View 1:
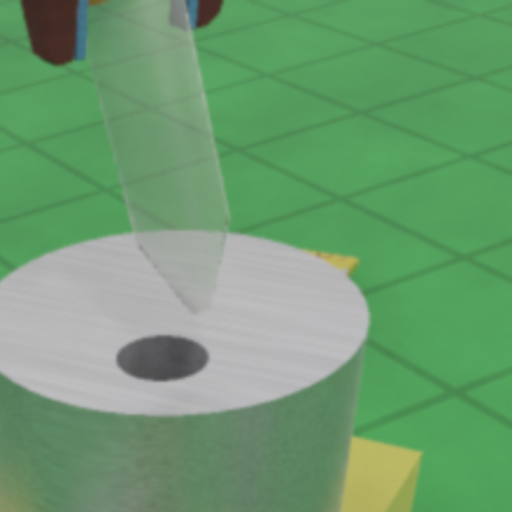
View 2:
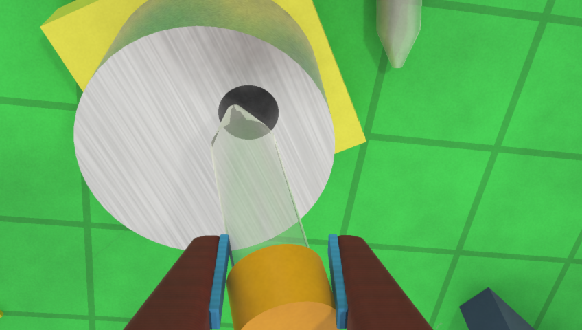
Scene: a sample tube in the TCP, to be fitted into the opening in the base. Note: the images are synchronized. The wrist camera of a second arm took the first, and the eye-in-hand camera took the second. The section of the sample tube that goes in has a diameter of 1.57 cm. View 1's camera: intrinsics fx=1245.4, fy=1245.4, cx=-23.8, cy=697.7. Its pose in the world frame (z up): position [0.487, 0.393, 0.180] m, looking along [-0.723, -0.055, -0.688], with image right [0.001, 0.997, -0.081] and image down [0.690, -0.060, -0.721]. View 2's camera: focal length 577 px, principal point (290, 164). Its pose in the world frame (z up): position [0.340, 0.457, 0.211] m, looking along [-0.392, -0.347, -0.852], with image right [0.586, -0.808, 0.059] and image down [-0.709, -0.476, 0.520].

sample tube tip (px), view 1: (200, 308)
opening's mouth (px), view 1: (162, 357)
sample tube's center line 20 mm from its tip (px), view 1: (174, 196)
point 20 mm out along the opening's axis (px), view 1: (164, 251)
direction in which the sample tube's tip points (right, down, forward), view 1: [0.32, 0.73, 0.61]
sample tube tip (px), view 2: (234, 110)
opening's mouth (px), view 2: (248, 113)
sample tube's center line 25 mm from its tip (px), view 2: (250, 177)
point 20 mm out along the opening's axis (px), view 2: (248, 148)
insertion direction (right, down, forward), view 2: [-0.06, -0.52, 0.85]
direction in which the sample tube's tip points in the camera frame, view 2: [-0.22, -0.66, 0.71]
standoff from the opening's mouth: 11 mm
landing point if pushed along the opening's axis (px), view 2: (235, 93)
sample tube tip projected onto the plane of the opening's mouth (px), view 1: (198, 362)
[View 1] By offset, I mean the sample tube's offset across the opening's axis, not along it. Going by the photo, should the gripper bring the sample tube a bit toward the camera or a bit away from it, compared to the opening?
A bit away from the camera, 2 mm.
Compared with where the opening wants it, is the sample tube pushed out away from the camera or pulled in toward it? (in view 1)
Pulled in
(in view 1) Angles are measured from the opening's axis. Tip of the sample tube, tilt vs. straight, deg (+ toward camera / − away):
2°
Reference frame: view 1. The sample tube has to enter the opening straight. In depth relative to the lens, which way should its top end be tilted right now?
Toward the lens
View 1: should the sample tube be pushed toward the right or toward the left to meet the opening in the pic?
toward the left
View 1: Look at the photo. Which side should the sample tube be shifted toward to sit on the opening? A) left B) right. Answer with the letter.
A
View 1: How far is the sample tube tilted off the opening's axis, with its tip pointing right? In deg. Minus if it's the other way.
15
